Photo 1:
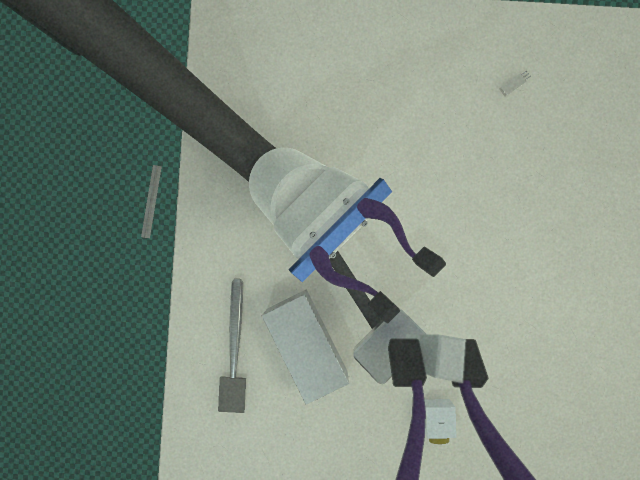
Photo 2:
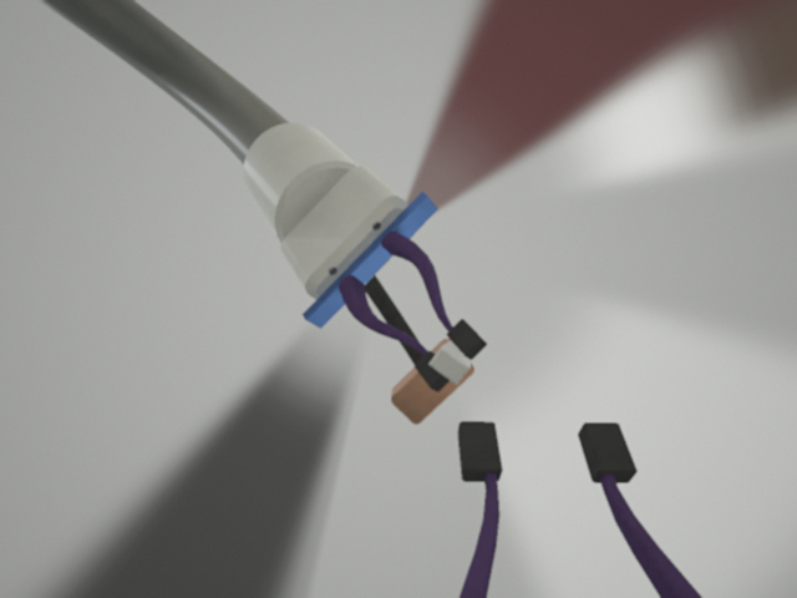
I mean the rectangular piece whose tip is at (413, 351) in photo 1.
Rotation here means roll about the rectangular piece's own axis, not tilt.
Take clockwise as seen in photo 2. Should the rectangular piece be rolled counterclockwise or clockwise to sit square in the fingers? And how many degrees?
clockwise, 10°

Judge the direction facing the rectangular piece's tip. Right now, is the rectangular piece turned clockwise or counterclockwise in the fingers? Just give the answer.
counterclockwise

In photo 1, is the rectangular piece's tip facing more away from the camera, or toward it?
away

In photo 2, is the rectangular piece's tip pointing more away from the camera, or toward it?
toward

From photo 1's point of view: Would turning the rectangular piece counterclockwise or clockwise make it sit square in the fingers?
counterclockwise
